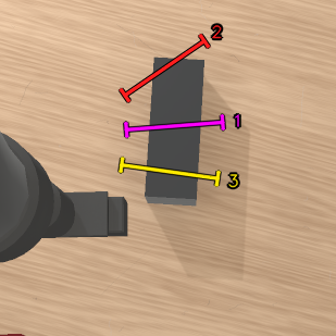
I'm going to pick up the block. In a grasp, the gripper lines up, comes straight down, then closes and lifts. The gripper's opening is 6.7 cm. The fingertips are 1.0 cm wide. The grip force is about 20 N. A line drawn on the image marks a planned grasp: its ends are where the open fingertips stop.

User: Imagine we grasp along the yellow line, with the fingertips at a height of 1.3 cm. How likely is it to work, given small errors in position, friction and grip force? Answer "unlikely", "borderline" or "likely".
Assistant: likely
